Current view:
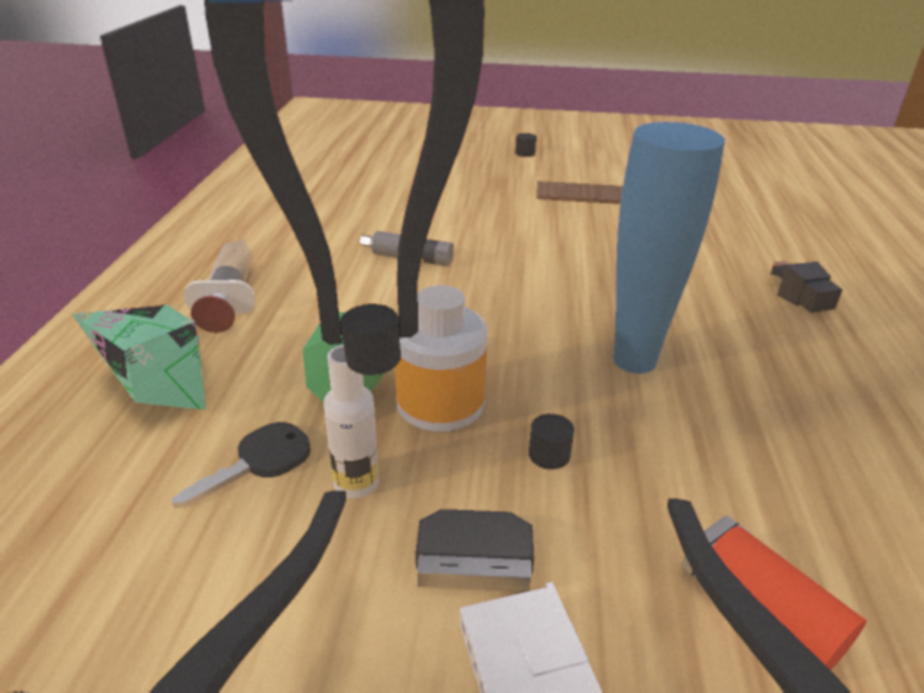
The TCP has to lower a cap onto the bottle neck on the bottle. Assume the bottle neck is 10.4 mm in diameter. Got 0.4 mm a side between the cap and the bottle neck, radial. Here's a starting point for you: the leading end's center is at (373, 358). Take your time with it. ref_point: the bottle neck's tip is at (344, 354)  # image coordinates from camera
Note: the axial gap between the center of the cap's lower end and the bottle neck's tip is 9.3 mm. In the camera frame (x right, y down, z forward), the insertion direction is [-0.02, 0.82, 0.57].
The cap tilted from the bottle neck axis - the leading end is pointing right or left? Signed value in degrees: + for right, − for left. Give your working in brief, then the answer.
Leading end at (373, 358)
10 mm back along its center line: (370, 330)
If it were straight, that would be at (371, 329)
The difference has a component of 1.7 px left
At about 3.57 px/mm, that's 1.7 / 3.57 = 0.5 mm
Its top leans asin(0.5 / 10) = 3° that way, so its leading end points right
So: 3
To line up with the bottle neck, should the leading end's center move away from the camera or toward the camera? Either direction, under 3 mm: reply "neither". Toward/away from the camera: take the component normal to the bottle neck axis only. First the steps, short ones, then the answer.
Leading end at (373, 358), bottle neck at (344, 354)
Gap along the axis ≈ 9.3 mm
Pushed straight on, it lands at (375, 383)
Its miss has a component of 32.2 px toward the camera
Scale that way ≈ 1.94 px/mm
Offset = 32.2 / 1.94 = 16.6 mm
So: Away
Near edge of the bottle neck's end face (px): (344, 363)
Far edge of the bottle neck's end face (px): (343, 344)
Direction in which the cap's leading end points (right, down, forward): [0.03, 0.82, 0.58]
